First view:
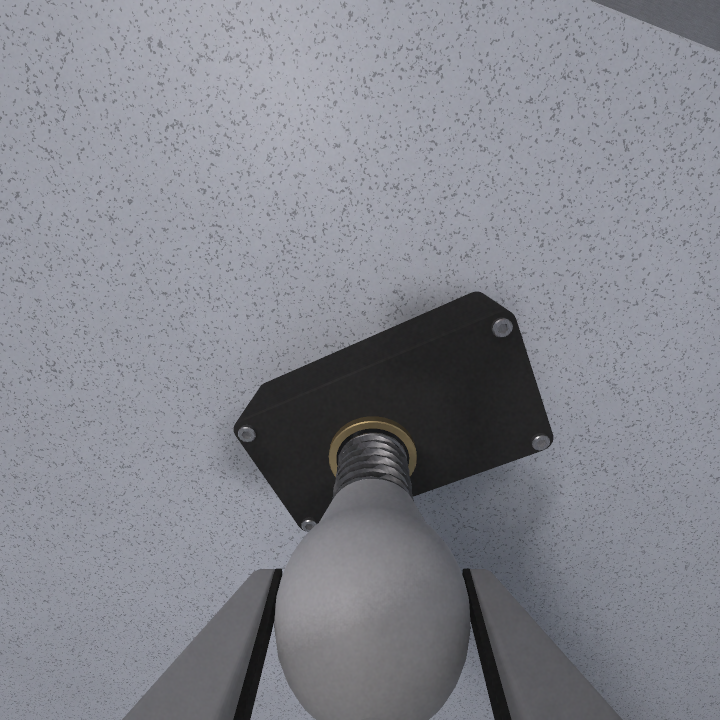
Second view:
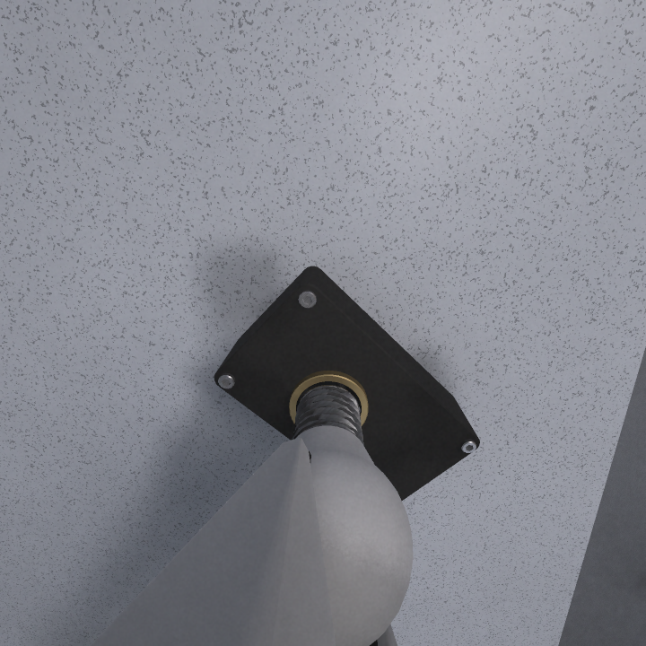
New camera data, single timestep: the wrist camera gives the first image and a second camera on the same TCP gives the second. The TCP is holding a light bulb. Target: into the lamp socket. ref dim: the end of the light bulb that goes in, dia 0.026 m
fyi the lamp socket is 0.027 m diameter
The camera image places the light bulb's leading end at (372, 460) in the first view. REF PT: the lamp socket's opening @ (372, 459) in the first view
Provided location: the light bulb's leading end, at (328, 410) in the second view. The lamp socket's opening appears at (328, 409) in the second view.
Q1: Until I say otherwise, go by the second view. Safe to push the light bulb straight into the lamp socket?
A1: Yes. It's lined up and straight, so push it straight in.
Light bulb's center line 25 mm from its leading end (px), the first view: (372, 511)
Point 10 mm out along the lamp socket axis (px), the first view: (372, 477)
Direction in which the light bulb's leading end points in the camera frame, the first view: [0.00, -0.37, 0.93]
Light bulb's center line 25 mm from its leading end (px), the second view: (327, 455)
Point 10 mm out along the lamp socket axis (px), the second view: (328, 425)
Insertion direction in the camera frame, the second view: [0.00, -0.37, 0.93]
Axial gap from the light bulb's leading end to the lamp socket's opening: 0.2 mm
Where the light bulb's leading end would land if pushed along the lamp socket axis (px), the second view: (328, 409)
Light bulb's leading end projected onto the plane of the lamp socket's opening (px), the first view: (372, 460)
